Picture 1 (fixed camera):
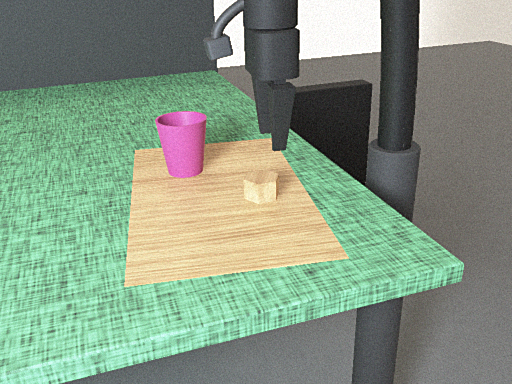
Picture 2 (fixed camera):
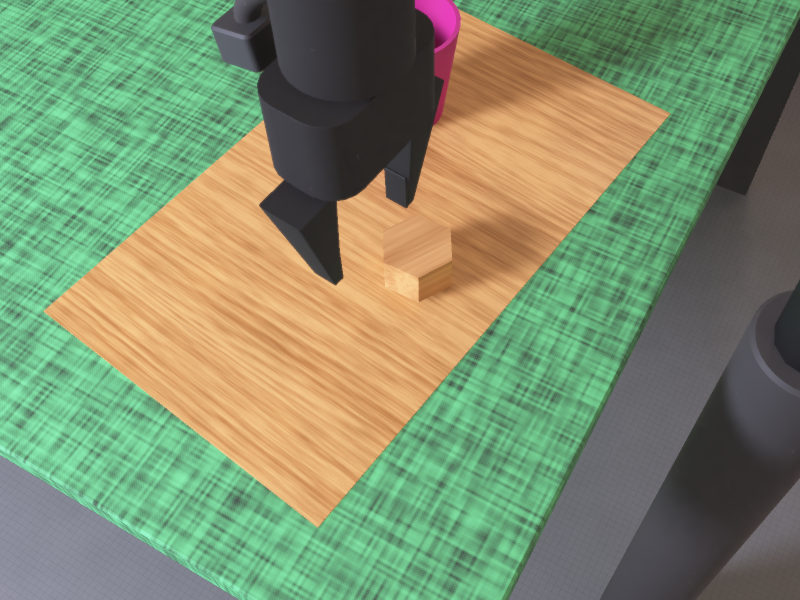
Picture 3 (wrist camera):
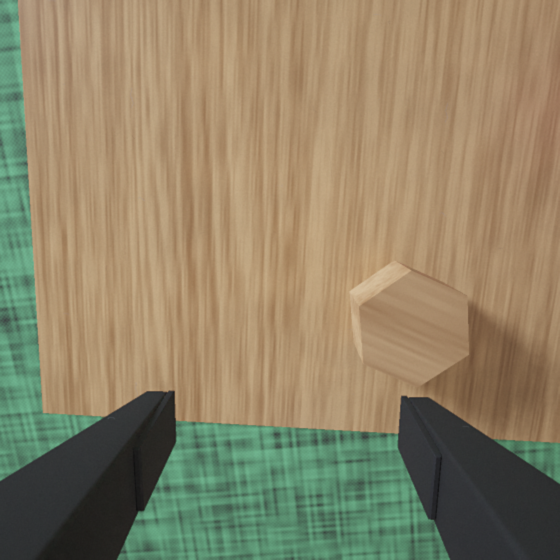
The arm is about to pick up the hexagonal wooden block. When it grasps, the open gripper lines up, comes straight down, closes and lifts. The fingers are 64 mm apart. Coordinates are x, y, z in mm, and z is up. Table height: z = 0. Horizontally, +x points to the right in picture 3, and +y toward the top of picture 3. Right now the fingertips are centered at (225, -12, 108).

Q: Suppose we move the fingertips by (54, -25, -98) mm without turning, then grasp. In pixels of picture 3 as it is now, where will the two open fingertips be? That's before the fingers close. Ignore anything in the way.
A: (330, 367) and (454, 370)

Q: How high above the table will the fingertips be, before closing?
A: 10 mm

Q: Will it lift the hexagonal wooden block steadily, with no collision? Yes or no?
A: No
